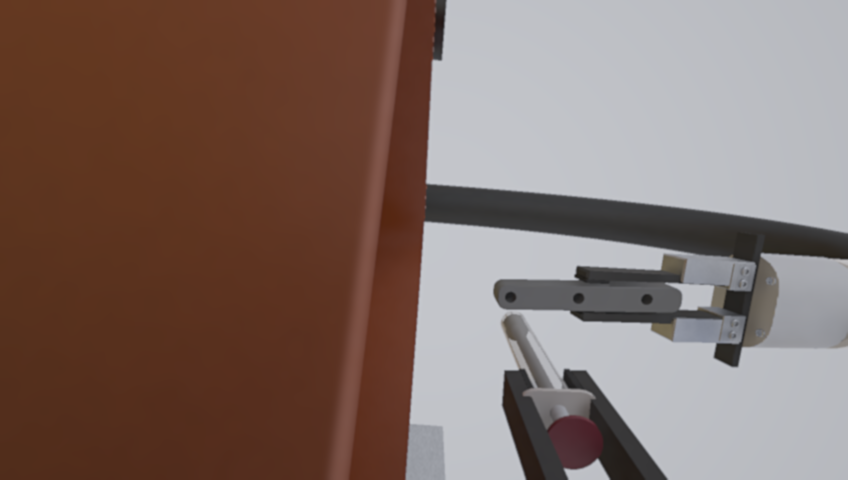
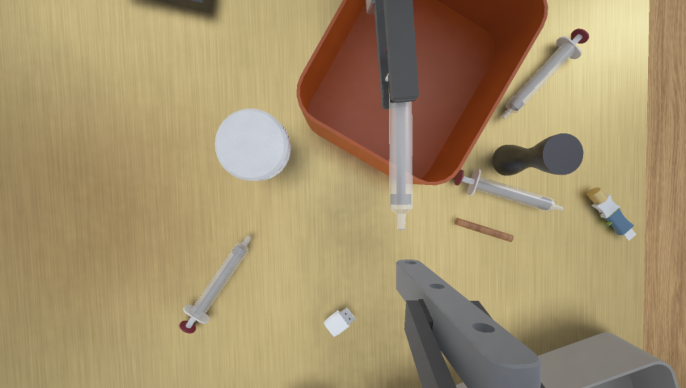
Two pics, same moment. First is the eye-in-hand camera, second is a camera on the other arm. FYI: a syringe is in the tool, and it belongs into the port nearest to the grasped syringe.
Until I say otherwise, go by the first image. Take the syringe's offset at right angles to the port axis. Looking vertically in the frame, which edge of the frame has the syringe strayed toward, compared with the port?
The bottom edge

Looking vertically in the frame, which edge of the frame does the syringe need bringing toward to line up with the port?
The top edge

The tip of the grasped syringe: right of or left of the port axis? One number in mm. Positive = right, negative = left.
-4.4

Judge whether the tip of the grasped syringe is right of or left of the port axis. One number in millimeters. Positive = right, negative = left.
-4.4

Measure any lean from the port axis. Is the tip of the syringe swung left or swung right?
It's swung right.
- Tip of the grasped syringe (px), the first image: (509, 315)
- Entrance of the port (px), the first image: (510, 297)
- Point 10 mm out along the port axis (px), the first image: (514, 302)
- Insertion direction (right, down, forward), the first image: [0.01, -0.14, 0.99]
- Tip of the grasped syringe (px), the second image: (401, 229)
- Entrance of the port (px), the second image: (410, 262)
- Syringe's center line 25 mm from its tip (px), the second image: (400, 186)
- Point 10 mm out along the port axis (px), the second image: (410, 245)
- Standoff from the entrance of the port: 18.8 mm
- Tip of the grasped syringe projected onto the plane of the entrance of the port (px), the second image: (401, 260)
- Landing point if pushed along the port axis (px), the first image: (502, 304)

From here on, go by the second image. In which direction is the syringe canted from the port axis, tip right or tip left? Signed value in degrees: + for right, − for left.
1

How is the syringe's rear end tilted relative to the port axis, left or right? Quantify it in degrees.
1° left
